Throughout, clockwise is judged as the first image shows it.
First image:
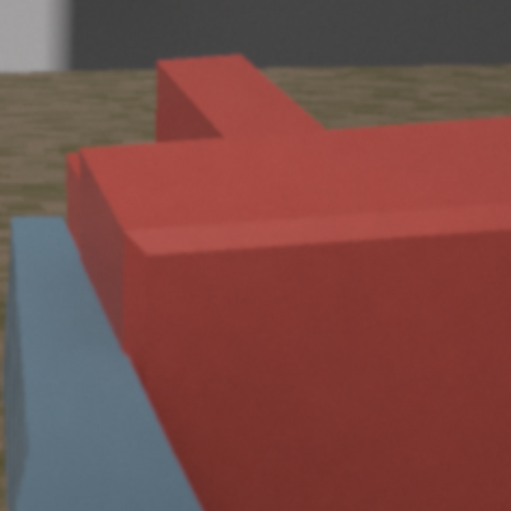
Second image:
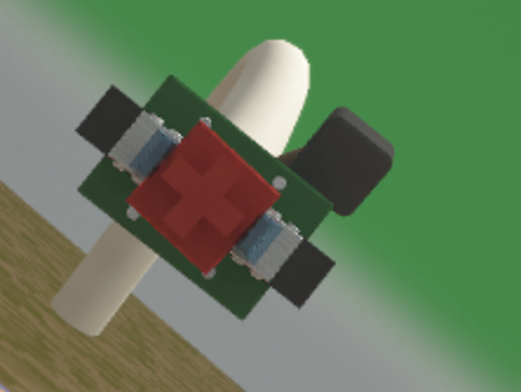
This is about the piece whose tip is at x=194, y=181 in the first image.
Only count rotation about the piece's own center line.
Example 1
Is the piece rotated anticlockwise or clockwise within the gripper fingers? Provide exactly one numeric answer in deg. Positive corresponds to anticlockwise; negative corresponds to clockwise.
5
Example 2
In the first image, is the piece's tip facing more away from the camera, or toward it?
Away
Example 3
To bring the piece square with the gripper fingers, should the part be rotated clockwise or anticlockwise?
Clockwise
